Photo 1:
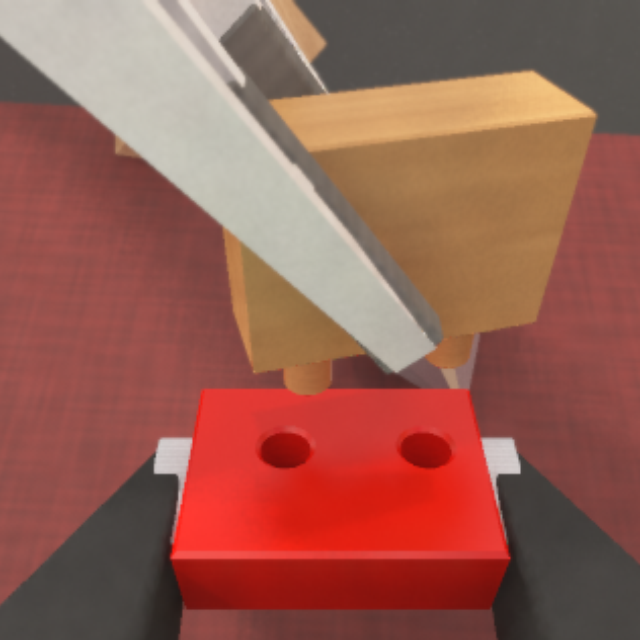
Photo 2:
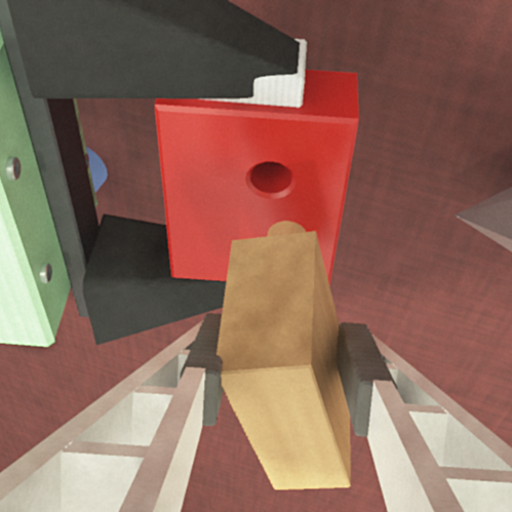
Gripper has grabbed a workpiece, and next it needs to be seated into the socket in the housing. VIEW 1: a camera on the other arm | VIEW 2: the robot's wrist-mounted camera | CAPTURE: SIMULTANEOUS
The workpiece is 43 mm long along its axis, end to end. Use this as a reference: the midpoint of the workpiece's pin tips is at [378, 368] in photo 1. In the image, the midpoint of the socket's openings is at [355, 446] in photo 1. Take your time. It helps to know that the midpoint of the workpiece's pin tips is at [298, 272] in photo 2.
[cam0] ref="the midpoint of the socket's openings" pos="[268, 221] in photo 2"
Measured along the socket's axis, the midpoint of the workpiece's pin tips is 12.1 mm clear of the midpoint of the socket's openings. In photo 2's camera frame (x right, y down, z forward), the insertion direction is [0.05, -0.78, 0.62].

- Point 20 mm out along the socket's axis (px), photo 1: [361, 361]
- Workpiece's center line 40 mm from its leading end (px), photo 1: [397, 135]
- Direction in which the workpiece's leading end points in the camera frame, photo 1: [0.01, 0.65, 0.76]
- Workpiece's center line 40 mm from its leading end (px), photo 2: [290, 422]
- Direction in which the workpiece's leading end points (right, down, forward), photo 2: [0.07, -0.77, 0.63]
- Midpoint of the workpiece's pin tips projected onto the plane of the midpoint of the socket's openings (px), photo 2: [300, 235]
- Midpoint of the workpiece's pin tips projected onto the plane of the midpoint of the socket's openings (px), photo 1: [373, 417]
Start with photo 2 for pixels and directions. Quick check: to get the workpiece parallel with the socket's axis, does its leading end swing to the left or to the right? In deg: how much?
Left, 1°
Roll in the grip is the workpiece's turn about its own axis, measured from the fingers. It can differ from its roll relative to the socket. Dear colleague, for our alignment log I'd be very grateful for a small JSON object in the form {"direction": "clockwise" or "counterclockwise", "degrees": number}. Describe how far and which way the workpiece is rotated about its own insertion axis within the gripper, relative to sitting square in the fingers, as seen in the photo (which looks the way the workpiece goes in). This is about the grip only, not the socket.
{"direction": "counterclockwise", "degrees": 16}
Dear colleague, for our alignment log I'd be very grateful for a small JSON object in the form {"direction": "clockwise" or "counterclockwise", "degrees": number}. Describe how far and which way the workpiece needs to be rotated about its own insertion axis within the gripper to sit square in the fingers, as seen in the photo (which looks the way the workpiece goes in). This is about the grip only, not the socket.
{"direction": "clockwise", "degrees": 16}
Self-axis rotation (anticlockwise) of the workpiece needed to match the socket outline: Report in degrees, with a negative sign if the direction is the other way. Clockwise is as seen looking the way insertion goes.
-16
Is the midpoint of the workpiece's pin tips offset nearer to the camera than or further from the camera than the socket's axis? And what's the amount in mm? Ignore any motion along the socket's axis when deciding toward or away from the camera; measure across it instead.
Further, 4.0 mm
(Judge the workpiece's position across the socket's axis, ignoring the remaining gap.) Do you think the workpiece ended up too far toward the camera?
No
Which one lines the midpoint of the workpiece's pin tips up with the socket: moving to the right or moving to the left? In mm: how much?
Left, 8.0 mm
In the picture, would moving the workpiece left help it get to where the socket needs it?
Yes
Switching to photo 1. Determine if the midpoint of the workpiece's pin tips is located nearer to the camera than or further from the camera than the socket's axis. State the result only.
Further
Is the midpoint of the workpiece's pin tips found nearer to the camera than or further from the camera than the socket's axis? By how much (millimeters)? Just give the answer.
Further, 8.4 mm
